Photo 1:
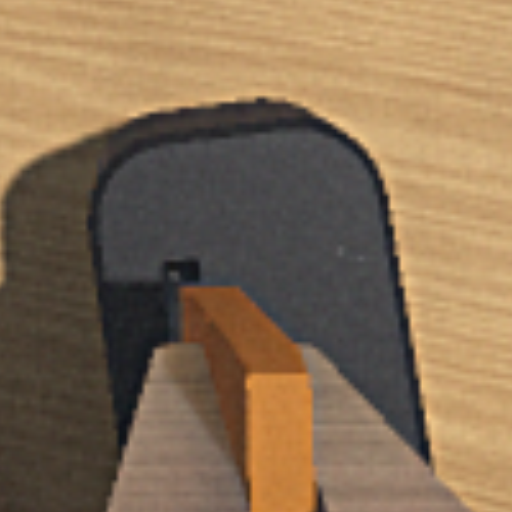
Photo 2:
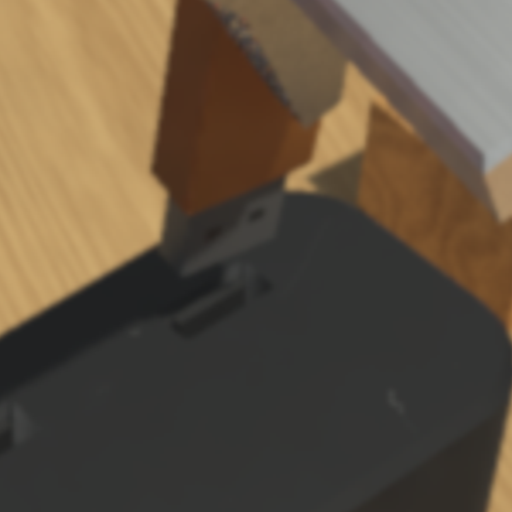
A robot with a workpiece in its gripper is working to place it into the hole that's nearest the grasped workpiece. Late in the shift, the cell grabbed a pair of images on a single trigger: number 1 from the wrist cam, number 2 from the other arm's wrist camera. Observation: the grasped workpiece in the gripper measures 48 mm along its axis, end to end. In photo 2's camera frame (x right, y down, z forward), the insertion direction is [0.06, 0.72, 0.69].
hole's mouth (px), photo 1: (186, 308)
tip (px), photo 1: (193, 330)
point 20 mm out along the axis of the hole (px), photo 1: (194, 345)
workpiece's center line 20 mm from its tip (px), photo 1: (223, 369)
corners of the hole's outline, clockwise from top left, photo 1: (160, 262), (199, 258), (213, 355), (174, 359)
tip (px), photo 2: (216, 244)
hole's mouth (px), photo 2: (215, 299)
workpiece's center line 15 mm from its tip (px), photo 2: (234, 148)
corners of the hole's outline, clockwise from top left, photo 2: (154, 312), (242, 259), (275, 286), (186, 341)
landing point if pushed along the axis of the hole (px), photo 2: (212, 304)
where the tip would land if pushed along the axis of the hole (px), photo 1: (190, 313)
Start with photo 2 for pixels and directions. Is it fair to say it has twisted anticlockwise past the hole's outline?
No
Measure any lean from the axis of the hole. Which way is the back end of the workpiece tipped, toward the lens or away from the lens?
Toward the lens
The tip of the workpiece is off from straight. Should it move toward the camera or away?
toward
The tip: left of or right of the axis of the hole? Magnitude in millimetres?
0 mm
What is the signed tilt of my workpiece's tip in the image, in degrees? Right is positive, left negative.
-5°
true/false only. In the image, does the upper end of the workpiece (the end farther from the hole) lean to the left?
false
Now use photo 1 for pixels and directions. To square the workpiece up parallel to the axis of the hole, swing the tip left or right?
right
